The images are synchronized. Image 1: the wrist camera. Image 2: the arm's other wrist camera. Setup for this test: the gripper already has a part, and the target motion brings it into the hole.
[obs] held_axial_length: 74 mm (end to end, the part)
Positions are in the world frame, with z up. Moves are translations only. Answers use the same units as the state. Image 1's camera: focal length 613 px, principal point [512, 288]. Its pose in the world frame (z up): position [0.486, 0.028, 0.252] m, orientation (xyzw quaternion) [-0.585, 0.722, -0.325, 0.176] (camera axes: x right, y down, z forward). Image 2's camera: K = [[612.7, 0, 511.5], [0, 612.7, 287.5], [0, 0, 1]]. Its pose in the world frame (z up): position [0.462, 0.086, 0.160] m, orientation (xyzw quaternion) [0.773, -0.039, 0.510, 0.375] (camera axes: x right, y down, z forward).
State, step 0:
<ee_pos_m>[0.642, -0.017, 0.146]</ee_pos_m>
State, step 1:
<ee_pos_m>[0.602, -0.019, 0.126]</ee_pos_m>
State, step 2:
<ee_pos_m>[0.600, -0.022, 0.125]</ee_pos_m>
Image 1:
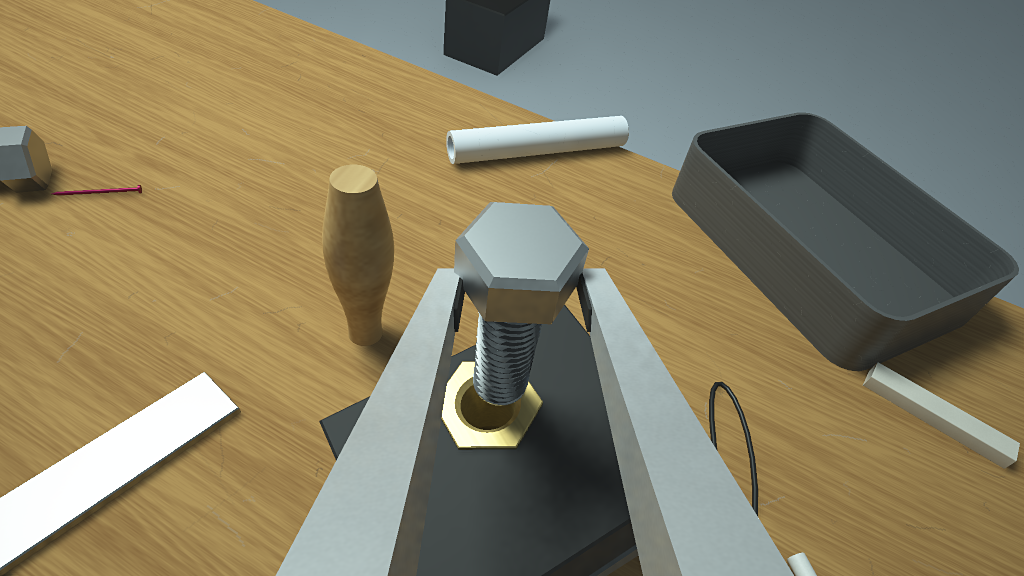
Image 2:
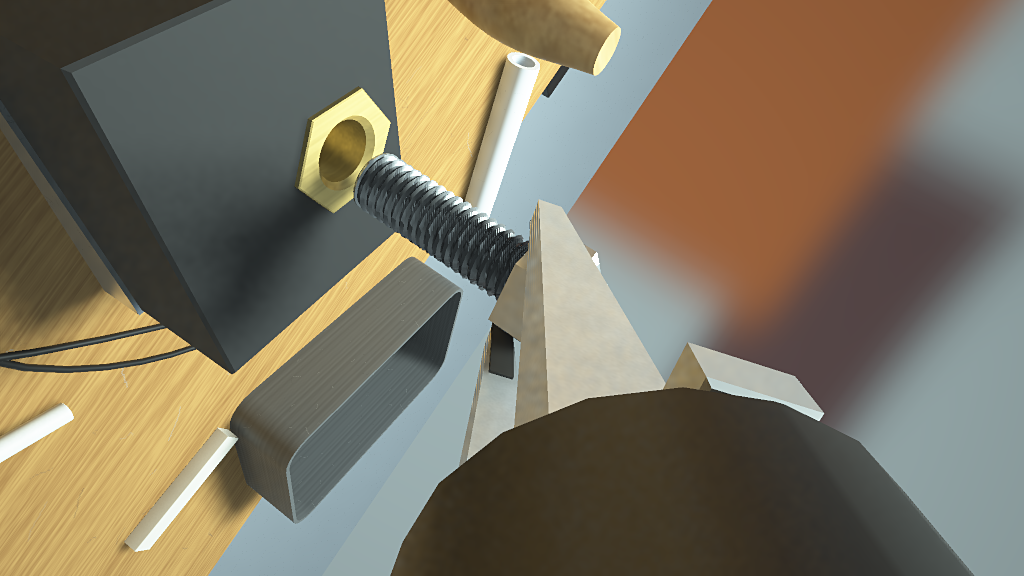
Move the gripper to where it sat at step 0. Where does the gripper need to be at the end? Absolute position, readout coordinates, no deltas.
[0.642, -0.017, 0.146]
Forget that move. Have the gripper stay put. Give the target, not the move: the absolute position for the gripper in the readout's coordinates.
[0.600, -0.022, 0.125]
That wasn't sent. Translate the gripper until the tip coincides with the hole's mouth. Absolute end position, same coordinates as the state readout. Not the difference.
[0.599, -0.018, 0.114]
